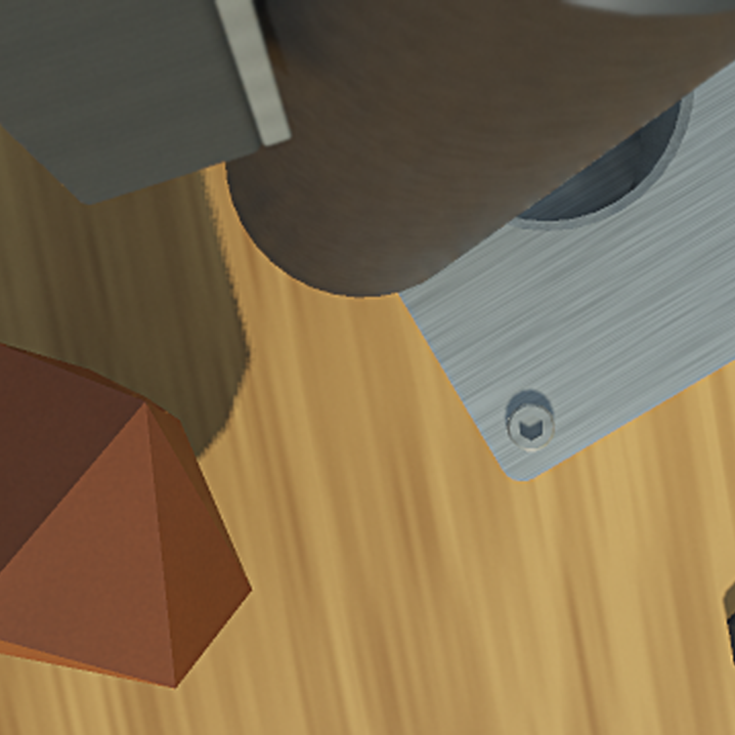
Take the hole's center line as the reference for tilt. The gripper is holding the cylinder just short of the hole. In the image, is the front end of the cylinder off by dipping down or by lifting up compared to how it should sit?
down

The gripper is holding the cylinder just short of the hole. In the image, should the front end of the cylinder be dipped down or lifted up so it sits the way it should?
up

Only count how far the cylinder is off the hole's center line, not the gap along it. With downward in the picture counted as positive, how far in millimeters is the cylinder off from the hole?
+11.6 mm

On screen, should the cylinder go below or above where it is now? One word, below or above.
above

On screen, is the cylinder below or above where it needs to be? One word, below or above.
below

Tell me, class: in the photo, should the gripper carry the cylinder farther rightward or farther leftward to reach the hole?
It should carry it farther rightward.

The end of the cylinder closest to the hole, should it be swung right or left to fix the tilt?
It should be swung right.

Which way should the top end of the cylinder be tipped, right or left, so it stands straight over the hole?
It should be tipped left.
